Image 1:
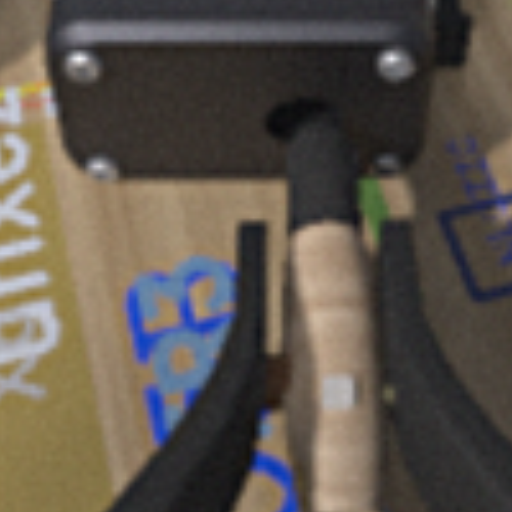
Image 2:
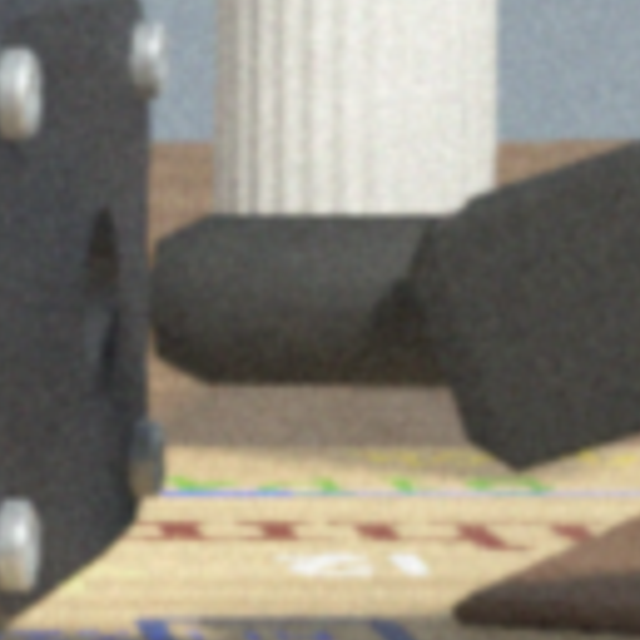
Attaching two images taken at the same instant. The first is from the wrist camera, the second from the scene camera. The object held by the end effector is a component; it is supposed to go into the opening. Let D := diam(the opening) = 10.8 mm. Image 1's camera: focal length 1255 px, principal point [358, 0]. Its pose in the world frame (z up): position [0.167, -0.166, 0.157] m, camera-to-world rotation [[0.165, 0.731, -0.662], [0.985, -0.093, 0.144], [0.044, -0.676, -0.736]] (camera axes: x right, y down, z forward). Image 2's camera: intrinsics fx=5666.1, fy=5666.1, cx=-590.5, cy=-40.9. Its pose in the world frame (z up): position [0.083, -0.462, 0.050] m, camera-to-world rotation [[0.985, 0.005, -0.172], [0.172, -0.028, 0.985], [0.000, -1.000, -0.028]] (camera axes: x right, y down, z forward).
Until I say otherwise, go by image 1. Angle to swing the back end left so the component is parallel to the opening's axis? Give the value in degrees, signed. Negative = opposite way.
1

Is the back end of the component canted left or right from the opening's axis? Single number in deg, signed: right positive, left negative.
1

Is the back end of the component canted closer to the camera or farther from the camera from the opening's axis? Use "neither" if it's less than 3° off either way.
neither

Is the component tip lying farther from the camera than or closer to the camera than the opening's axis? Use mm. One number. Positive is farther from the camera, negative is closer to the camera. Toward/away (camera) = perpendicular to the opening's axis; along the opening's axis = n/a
-0.1
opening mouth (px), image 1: [303, 122]
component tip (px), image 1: [320, 138]
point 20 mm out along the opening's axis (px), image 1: [305, 253]
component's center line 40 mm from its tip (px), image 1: [337, 427]
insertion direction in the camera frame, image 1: [-0.04, -0.74, 0.67]
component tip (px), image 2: [157, 299]
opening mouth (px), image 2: [102, 304]
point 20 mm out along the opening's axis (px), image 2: [472, 314]
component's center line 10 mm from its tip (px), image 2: [341, 301]
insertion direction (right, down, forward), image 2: [-0.96, -0.01, 0.29]
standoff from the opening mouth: 2.7 mm
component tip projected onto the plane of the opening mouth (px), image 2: [109, 298]
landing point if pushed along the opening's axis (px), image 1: [320, 121]

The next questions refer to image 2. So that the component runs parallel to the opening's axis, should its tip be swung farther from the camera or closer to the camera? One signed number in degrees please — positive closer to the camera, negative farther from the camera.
-1
